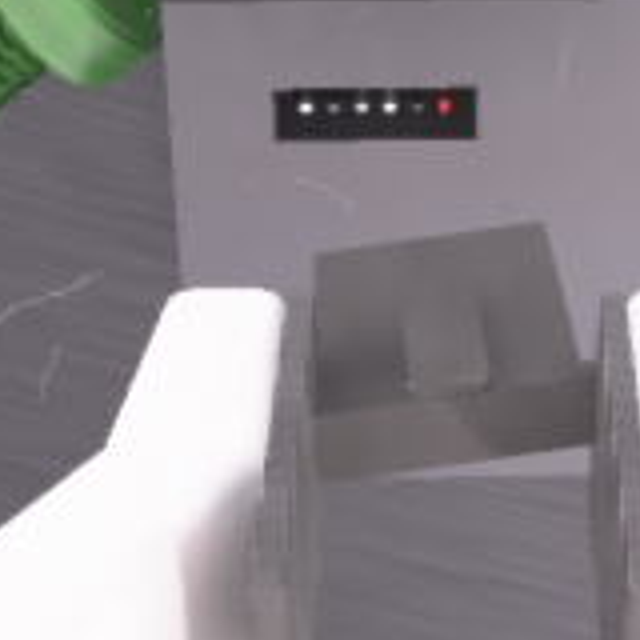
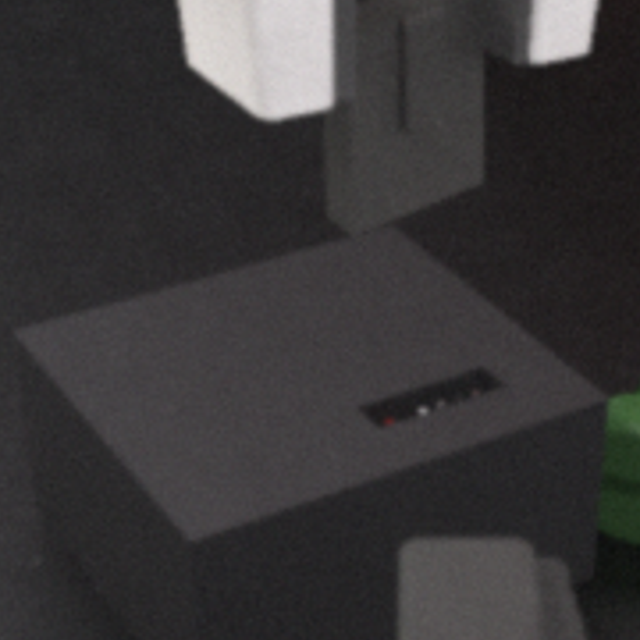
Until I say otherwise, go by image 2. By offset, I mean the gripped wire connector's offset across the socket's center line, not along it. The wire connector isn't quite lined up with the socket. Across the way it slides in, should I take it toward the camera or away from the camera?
away

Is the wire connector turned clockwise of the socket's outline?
No.

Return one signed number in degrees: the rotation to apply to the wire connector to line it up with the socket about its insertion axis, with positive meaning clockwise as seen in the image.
7

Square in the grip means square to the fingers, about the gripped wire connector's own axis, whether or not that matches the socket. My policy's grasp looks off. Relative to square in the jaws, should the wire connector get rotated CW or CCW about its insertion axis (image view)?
CW

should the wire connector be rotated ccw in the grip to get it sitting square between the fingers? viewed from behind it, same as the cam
no

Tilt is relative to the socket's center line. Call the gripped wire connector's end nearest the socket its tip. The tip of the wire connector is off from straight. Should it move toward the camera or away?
toward

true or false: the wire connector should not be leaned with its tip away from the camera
true

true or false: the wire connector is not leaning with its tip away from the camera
false

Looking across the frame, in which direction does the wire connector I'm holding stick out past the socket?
To the left.
